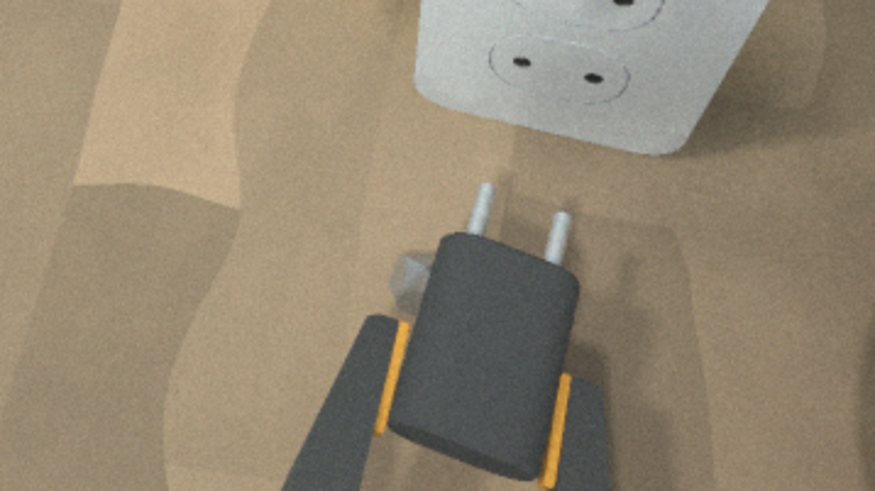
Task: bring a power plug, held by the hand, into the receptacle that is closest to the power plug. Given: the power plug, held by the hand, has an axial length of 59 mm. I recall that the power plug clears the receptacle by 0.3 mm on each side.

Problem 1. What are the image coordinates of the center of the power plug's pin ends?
(526, 200)
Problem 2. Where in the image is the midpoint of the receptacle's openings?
(557, 70)
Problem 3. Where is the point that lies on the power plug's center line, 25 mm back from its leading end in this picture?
(500, 299)
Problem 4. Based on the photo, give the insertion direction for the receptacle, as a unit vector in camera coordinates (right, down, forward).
[0.26, -0.79, 0.55]
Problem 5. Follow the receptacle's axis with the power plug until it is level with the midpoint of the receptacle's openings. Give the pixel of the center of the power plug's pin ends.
(553, 59)
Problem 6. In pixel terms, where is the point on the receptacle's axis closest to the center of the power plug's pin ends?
(531, 210)
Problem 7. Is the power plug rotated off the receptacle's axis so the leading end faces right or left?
Right
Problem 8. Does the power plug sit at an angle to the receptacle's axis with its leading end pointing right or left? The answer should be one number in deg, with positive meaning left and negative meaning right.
-4
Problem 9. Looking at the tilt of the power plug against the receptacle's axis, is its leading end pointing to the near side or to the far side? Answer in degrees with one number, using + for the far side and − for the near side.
-1
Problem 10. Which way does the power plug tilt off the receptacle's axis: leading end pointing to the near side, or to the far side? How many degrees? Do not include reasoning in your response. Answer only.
1 degree to the near side
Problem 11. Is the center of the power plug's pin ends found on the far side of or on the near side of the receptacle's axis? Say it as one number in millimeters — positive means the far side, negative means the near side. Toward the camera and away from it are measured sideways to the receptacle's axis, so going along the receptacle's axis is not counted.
-5.1
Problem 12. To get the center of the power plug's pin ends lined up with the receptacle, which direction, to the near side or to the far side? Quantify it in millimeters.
5.1 mm to the far side
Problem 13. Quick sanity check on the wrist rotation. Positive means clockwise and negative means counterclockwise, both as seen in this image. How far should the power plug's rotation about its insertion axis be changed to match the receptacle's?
-9°
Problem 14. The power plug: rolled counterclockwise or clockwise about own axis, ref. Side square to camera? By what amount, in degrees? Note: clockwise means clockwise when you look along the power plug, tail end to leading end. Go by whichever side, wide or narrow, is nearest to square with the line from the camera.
11 degrees clockwise
